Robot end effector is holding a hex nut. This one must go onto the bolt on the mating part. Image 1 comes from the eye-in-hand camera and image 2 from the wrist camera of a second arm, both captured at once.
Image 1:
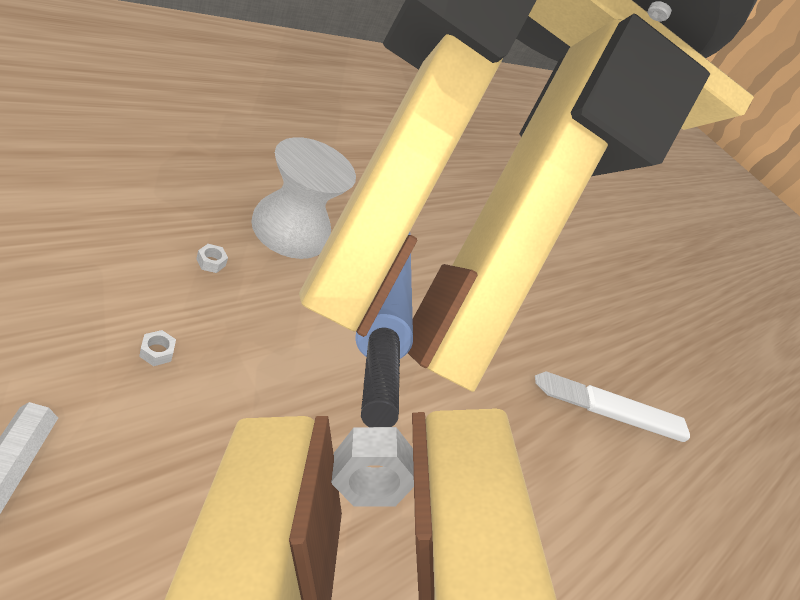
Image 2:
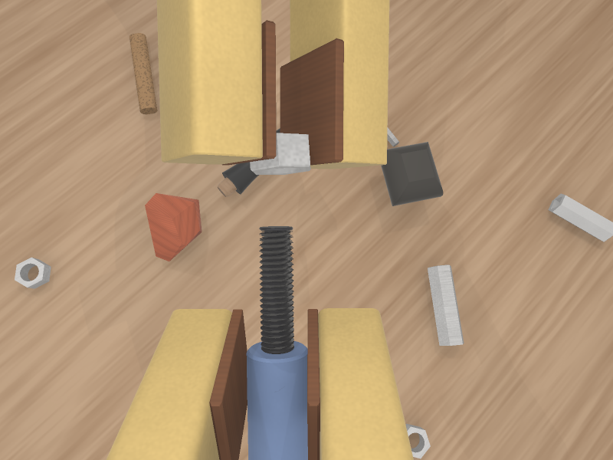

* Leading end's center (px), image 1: [375, 451]
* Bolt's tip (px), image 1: [379, 416]
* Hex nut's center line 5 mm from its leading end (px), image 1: [374, 473]
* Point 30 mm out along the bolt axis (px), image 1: [372, 546]
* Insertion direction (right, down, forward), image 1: [0.01, -0.48, 0.88]
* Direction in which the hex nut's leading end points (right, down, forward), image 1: [-0.02, -0.55, 0.84]
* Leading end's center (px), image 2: [281, 170]
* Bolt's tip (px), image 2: [276, 226]
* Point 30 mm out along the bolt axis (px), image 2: [274, 93]
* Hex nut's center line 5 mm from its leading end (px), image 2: [280, 148]
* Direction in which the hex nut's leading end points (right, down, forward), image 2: [0.07, 1.00, 0.01]
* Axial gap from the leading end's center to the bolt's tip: 12.5 mm
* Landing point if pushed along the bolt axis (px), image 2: [282, 227]
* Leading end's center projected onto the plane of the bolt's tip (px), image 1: [378, 406]
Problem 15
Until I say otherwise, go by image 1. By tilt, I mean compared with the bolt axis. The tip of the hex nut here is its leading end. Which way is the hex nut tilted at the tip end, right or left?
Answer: Left
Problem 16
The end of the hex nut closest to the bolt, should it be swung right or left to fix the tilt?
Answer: It should be swung right.
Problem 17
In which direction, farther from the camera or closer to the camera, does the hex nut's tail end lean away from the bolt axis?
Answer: Farther
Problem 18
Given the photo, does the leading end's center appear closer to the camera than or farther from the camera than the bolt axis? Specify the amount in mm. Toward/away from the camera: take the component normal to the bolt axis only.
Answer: Closer, 2.6 mm
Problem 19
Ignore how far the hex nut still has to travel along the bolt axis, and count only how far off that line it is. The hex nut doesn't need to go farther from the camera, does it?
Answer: Yes, it does.
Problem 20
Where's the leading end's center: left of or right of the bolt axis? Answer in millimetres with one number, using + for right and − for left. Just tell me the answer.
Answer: -0.4
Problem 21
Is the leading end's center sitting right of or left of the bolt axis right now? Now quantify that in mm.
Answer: Left, 0.4 mm
